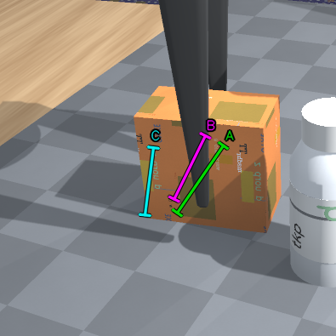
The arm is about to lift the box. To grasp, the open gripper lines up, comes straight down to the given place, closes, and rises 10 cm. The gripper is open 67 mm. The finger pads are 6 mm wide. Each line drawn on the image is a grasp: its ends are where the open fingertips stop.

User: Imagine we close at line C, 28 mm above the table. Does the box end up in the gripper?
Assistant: No.
